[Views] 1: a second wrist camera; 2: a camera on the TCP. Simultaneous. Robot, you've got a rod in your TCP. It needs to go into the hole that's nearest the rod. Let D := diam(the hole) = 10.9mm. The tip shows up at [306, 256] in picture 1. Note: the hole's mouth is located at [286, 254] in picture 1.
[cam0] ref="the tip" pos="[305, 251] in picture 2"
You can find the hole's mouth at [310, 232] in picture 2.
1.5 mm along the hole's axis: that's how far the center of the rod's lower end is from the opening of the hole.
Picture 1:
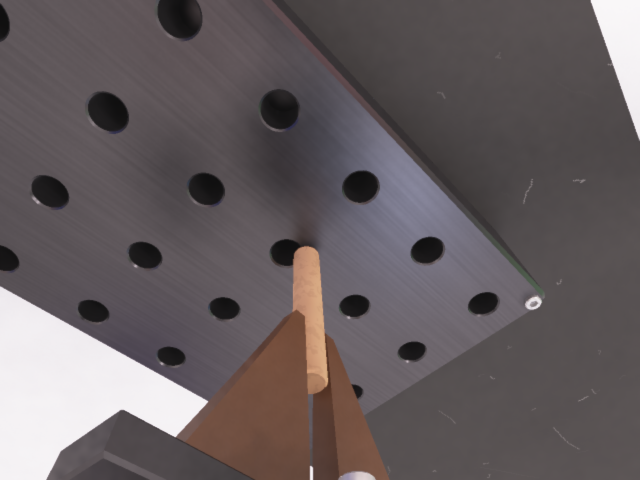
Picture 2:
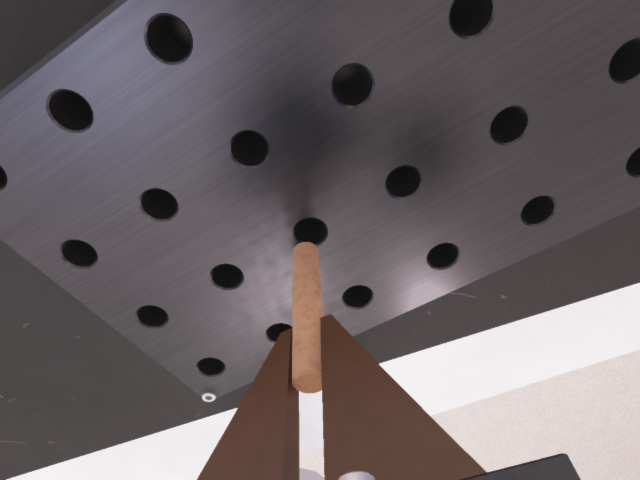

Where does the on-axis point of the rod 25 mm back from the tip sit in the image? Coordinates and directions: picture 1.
[307, 305]
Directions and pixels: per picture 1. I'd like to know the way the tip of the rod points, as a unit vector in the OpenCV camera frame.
[-0.04, -0.52, 0.86]
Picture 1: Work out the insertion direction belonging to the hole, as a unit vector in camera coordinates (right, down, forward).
[-0.02, -0.50, 0.86]
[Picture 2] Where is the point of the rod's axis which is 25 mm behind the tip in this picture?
[307, 302]
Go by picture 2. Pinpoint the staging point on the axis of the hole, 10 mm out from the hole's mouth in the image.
[311, 250]
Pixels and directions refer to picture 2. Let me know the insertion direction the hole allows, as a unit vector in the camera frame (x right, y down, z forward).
[-0.06, -0.54, 0.84]
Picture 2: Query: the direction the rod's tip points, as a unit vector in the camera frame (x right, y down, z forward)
[-0.04, -0.55, 0.83]
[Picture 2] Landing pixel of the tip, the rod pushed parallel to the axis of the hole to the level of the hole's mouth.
[305, 248]
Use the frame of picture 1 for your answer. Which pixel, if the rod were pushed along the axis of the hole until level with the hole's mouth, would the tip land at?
[306, 253]
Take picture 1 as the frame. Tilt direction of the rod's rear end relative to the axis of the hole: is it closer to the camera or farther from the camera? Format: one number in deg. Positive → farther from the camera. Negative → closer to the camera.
+1
